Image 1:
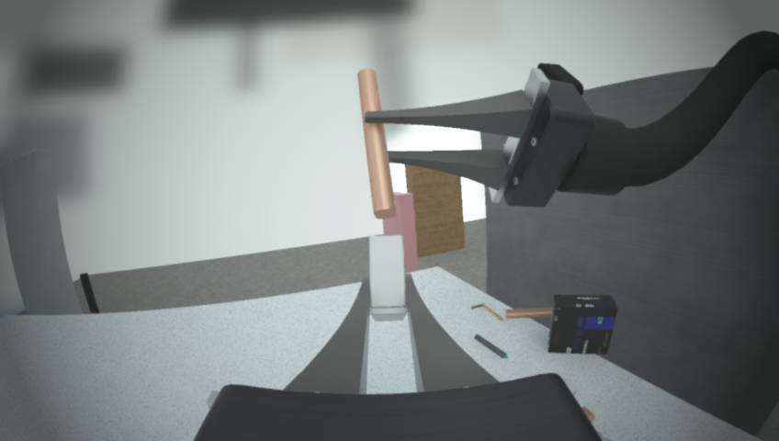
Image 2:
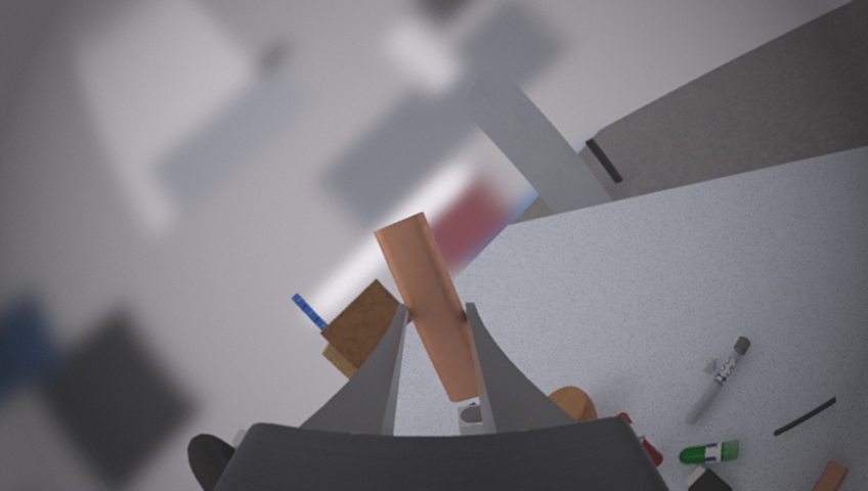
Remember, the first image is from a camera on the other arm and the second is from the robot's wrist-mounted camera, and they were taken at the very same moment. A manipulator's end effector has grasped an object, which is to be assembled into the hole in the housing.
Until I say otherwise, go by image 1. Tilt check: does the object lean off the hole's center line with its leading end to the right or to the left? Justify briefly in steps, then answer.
Leading end at (385, 214)
50 mm back along its center line: (374, 133)
If it were straight, that would be at (383, 143)
The difference has a component of 7.9 px to the left
At about 1.63 px/mm, that's 7.9 / 1.63 = 4.8 mm
Its rear end leans asin(4.8 / 50) = 6° that way, so its leading end points to the right
So: right
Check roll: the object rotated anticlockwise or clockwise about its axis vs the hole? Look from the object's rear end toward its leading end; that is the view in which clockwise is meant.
clockwise
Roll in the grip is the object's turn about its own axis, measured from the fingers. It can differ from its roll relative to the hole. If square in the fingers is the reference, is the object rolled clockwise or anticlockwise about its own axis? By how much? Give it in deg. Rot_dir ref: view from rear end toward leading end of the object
7° clockwise
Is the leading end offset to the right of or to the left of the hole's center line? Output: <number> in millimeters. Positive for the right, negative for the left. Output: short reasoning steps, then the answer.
Leading end at (385, 214), hole at (386, 245)
Gap along the axis ≈ 16.1 mm
Pushed straight in, it lands at (386, 242)
Its miss has a component of 0.3 px to the right
Scale that way ≈ 1.89 px/mm
Offset = 0.3 / 1.89 = 0.2 mm
So: +0.2
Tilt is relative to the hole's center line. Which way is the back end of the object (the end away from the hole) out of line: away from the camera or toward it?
Toward it
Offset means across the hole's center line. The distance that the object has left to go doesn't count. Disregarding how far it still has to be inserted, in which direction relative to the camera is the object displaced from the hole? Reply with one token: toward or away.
toward
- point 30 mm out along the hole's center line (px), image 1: (384, 196)
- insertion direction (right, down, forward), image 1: [0.04, 0.91, -0.42]
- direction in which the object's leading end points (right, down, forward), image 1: [0.13, 0.97, -0.20]
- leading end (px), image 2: (471, 391)
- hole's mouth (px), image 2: (484, 412)
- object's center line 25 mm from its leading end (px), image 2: (454, 351)
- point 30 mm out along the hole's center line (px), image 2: (479, 368)
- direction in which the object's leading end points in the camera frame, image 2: [0.38, 0.92, 0.10]
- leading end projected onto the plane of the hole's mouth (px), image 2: (475, 414)
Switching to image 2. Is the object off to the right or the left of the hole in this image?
The left
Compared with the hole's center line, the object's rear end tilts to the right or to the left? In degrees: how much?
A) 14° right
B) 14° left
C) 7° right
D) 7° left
B
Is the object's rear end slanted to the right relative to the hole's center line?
no
